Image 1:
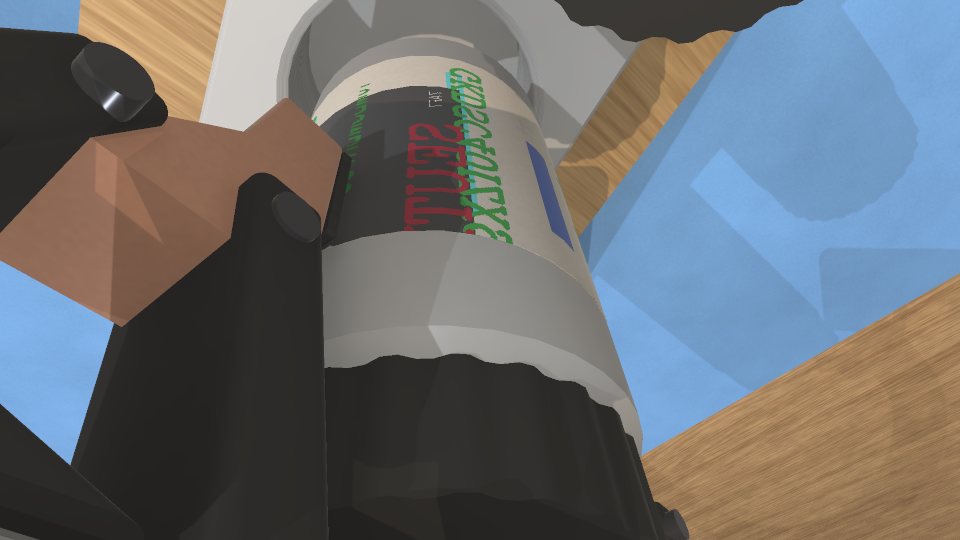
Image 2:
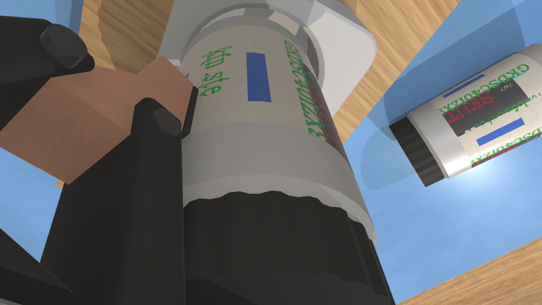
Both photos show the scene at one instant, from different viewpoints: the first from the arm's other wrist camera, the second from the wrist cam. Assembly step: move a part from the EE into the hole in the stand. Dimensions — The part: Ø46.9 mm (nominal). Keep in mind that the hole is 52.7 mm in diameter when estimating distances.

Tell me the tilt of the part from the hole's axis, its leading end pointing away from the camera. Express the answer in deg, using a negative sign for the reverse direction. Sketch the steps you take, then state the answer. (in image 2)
Leading end at [246, 80]
50 mm back along its center line: [250, 175]
If it were straight, that would be at [250, 175]
The difference has a component of 0.0 px farther from the camera
At about 2.91 px/mm, that's 0.0 / 2.91 = 0.0 mm
Its tail end leans asin(0.0 / 50) = 0° that way
So: 0
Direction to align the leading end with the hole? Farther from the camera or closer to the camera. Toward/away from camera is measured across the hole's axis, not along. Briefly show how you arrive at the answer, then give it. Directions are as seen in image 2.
Image 2: leading end at [246, 80], hole at [253, 79]
Image 1: leading end at [427, 149], hole at [413, 114]
Let g be the gap along the axis, d the offset away from image 2's camera, and s the offset to the right in image 2
s ≈ -2.6 mm
In image 2 it looks 0.2 mm out along the axis: 0.46 g + 0.89 d + 0.02 s = 0.2
In image 1 it looks 6.9 mm out along the axis: 0.42 g - 0.9 d + 0.11 s = 6.9
Solving: g = 8.4 mm, d = -4.1 mm
So: Farther
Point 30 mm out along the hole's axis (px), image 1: [410, 188]
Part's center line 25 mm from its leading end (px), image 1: [427, 218]
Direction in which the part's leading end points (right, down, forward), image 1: [-0.07, -0.64, 0.76]
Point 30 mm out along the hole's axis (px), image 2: [256, 122]
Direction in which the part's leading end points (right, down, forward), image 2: [-0.07, -0.64, 0.76]
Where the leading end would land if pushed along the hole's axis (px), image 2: [246, 69]
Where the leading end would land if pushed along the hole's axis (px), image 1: [427, 131]
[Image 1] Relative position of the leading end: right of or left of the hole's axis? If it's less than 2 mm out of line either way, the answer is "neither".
Right
